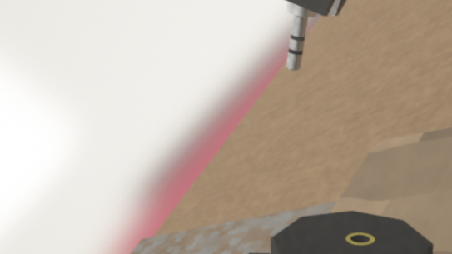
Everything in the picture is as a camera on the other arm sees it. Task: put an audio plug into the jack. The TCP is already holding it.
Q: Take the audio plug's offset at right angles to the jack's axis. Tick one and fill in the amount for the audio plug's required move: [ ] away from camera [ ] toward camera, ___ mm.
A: Toward camera, 35 mm
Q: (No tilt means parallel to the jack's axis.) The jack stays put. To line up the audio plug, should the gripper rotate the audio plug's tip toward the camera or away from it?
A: Rotate the tip 10° toward the camera.
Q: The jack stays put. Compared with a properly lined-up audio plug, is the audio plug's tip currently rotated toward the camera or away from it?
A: The tip is rotated 10° away from the camera.
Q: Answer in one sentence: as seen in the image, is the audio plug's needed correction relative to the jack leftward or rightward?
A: Its needed correction is rightward.
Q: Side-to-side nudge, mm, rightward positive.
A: 15 mm
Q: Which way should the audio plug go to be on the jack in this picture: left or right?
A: right
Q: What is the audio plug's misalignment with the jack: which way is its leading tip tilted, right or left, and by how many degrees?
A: Left, 9 degrees
